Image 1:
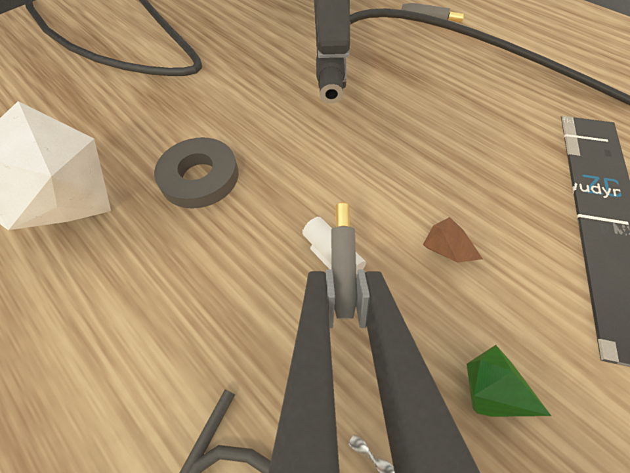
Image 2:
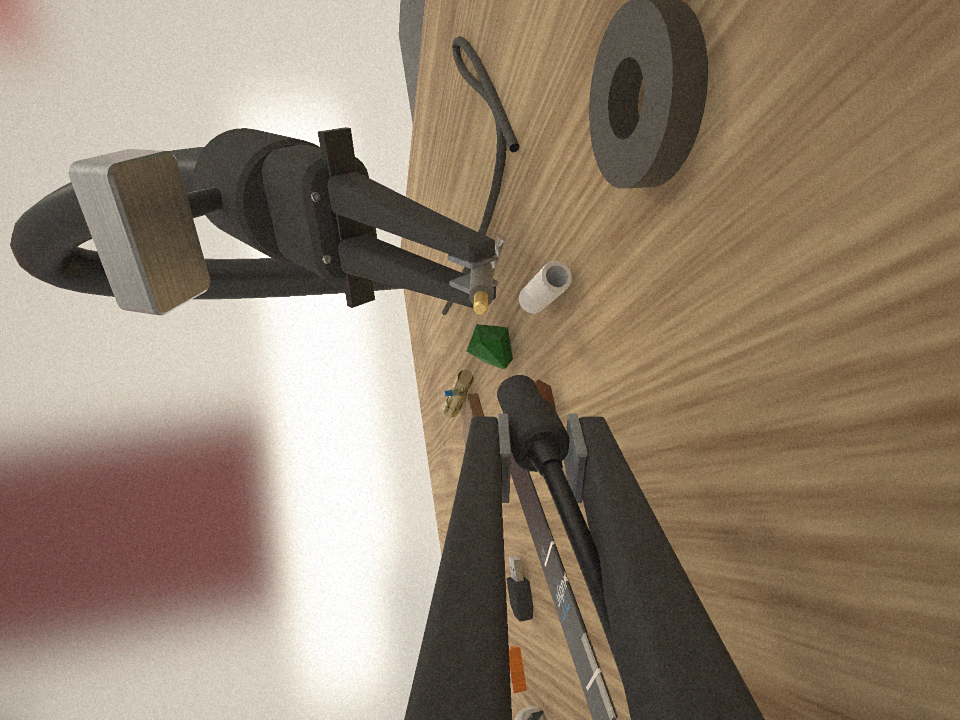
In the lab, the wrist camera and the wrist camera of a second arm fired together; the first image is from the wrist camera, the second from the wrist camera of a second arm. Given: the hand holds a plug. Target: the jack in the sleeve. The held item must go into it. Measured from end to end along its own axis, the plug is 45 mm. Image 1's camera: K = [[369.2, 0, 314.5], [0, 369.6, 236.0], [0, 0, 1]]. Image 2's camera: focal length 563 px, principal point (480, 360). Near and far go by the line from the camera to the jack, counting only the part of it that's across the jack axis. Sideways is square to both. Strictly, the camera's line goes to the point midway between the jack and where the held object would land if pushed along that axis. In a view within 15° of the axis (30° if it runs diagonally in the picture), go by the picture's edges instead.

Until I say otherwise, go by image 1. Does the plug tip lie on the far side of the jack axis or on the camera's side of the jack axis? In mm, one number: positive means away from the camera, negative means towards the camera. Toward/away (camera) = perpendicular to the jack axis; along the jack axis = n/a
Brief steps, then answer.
Image 1: tip at (342, 203), jack at (331, 94)
Image 2: tip at (480, 308), jack at (516, 392)
Let g be the gap along the axis, d the offset away from image 1's camera, and s the offset to the right in image 1
s ≈ 2.4 mm
In image 1 it looks 41.3 mm out along the axis: 0.66 g + 0.75 d - 0.01 s = 41.3
In image 2 it looks 33.7 mm out along the axis: 0.59 g - 0.35 d - 0.73 s = 33.7
Solving: g = 61.0 mm, d = 1.5 mm
So: 1.5

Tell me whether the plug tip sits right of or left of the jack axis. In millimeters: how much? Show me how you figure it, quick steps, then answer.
Tip at (342, 203), jack at (331, 94)
Gap along the axis ≈ 61.0 mm
Pushed straight in, it lands at (336, 96)
Its miss has a component of 5.1 px right
Scale that way ≈ 2.1 px/mm
Offset = 5.1 / 2.1 = 2.4 mm
So: right, 2.4 mm

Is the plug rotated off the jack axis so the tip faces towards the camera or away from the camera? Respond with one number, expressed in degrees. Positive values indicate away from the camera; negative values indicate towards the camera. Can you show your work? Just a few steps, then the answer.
Tip at (342, 203)
30 mm back along its center line: (344, 277)
If it were straight, that would be at (346, 273)
The difference has a component of 6.1 px away from the camera
At about 1.01 px/mm, that's 6.1 / 1.01 = 6.0 mm
Its back end leans asin(6.0 / 30) = 12° that way, so its tip points towards the camera
So: -12
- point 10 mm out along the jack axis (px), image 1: (332, 109)
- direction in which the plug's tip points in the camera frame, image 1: [0.00, -0.96, 0.28]
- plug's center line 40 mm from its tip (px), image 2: (482, 268)
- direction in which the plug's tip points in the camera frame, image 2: [-0.02, 0.51, -0.86]
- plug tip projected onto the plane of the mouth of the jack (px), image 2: (521, 399)

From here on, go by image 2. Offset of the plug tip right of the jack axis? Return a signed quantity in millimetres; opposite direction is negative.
0.5

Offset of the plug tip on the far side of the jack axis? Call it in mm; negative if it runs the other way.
2.9

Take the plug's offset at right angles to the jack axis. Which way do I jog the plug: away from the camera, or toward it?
toward
